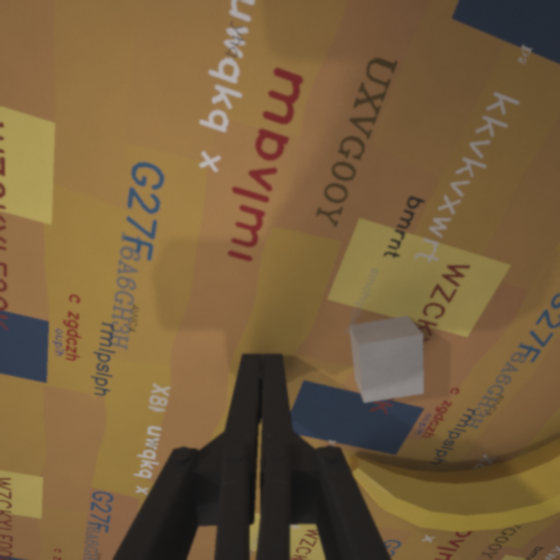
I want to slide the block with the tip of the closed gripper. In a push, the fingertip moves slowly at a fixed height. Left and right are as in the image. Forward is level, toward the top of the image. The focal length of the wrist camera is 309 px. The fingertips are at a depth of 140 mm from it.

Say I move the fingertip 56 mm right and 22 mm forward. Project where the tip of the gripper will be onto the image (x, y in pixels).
(390, 331)

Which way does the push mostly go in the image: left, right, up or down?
right

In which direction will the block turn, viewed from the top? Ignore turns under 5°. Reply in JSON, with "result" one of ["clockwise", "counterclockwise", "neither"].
{"result": "clockwise"}

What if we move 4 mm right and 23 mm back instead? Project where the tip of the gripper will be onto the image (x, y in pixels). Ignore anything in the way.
(271, 414)

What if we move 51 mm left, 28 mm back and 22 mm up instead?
(140, 466)
